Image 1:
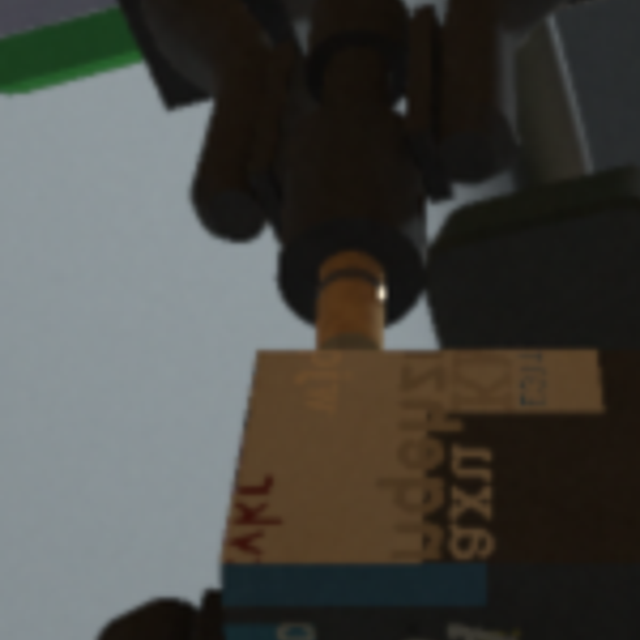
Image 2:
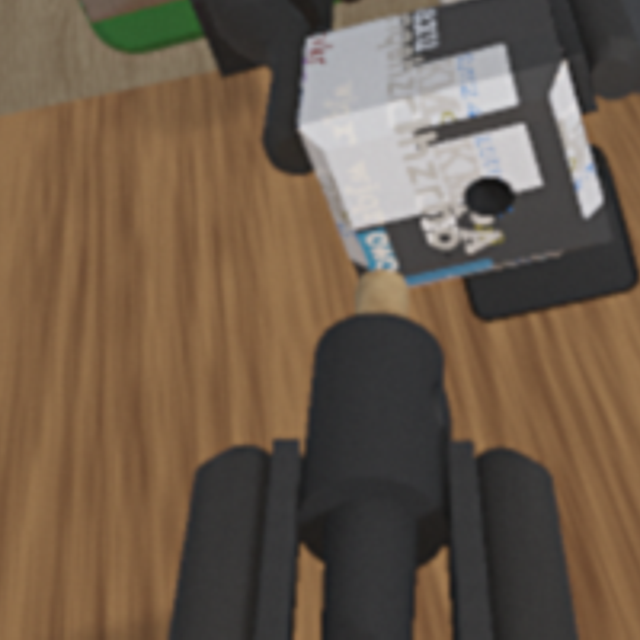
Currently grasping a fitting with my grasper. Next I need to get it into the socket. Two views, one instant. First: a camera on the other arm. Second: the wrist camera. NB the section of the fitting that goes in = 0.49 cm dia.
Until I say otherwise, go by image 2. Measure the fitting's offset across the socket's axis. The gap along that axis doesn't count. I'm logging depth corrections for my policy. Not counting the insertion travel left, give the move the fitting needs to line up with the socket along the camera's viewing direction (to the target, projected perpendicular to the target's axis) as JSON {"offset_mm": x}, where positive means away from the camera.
{"offset_mm": -3}
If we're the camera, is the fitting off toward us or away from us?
away from us
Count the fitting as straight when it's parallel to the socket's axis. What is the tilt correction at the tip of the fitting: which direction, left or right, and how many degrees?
Left, 2°
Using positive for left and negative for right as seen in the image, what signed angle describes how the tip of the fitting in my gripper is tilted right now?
-2°
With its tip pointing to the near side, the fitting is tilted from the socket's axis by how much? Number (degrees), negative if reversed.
2
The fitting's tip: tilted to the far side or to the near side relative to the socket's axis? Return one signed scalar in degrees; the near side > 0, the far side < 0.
2
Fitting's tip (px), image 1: [348, 357]
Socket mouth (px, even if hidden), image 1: [508, 453]
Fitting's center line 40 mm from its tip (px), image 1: [359, 55]
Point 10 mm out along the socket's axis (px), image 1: [505, 349]
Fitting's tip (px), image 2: [382, 287]
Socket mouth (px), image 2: [488, 196]
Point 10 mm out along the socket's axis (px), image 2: [498, 268]
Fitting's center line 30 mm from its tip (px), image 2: [368, 602]
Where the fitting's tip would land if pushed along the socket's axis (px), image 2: [381, 229]
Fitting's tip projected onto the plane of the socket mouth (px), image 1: [340, 443]
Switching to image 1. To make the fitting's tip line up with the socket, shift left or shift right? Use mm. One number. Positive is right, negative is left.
11
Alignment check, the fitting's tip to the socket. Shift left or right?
Right
